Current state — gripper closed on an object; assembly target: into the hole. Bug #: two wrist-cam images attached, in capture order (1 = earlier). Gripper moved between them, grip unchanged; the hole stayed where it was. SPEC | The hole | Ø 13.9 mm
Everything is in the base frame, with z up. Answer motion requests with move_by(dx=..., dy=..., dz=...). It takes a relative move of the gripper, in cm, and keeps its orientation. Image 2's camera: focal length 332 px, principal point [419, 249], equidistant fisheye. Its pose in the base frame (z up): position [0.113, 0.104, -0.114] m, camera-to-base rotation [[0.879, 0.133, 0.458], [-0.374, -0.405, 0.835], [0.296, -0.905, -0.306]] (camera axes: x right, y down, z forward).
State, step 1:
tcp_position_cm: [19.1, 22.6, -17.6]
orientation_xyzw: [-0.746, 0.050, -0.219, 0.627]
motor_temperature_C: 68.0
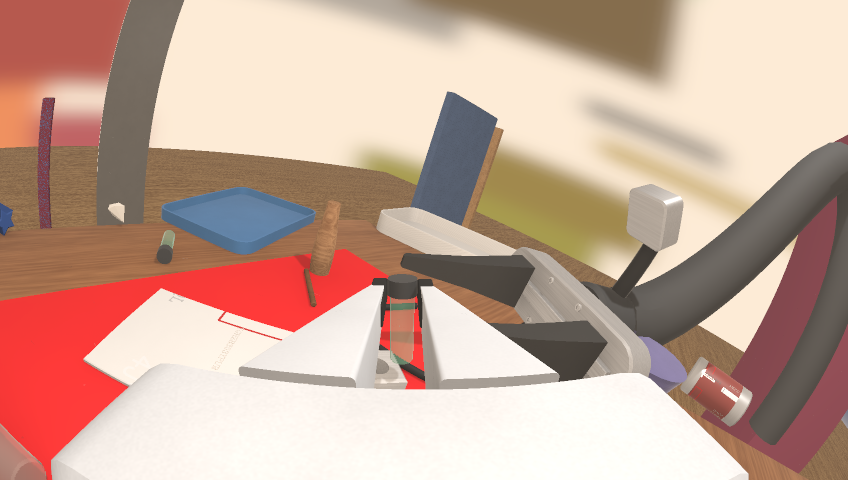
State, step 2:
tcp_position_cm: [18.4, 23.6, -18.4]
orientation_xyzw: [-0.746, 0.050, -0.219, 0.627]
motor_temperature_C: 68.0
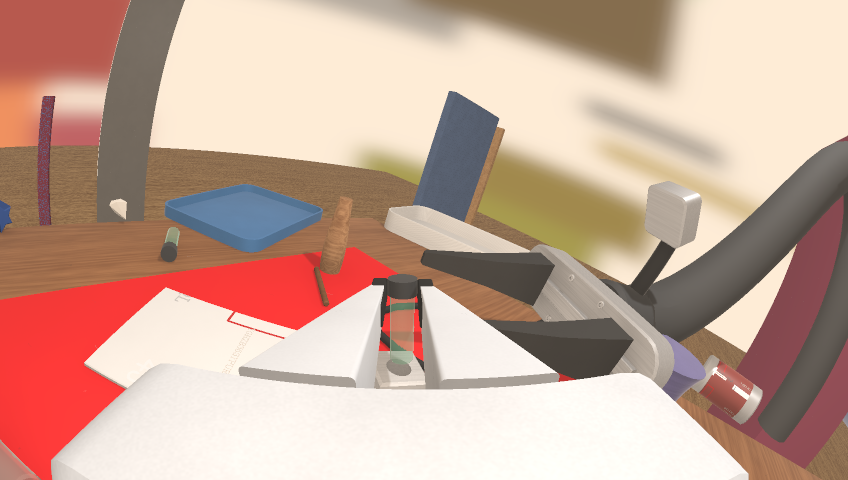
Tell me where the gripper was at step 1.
[19.1, 22.6, -17.6]

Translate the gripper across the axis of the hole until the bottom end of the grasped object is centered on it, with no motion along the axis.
move_by(dx=-0.1, dy=-0.1, dz=0.0)

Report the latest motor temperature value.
68.0 C
